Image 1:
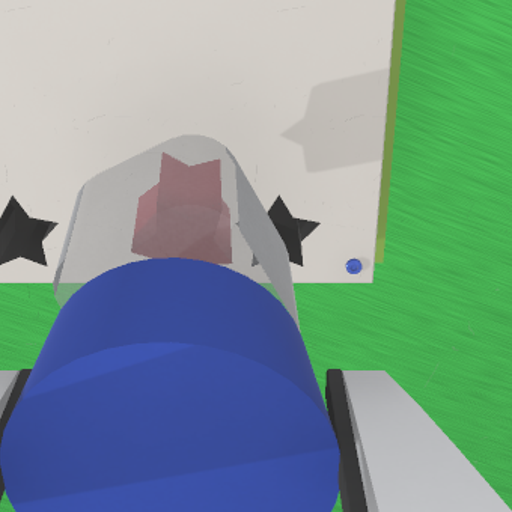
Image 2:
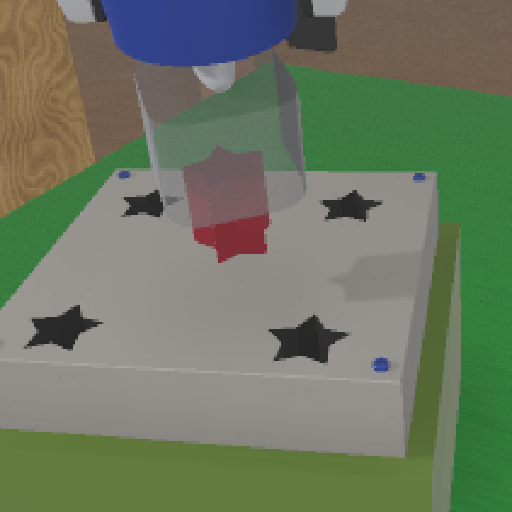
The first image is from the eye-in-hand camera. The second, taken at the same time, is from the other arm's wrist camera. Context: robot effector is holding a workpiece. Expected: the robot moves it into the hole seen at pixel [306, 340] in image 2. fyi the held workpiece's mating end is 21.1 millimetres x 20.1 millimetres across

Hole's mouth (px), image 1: [278, 235]
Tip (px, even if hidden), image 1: [186, 188]
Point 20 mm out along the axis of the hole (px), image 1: [281, 274]
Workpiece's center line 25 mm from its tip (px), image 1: [183, 247]
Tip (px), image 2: [235, 240]
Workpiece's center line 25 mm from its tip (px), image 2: [224, 160]
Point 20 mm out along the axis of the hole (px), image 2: [299, 273]
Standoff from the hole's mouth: 16.3 mm
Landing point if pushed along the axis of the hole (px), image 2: [243, 291]
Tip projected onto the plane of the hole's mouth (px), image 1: [190, 161]

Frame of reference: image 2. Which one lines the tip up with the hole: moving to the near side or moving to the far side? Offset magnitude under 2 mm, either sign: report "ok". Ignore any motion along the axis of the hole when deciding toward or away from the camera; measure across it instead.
Near side

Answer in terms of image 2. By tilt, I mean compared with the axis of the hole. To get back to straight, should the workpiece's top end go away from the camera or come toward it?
Away

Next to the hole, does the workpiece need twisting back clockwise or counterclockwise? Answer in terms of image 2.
clockwise

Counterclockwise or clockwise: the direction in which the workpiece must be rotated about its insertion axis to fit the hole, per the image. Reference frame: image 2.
clockwise

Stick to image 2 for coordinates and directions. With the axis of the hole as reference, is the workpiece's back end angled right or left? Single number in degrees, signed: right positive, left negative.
0
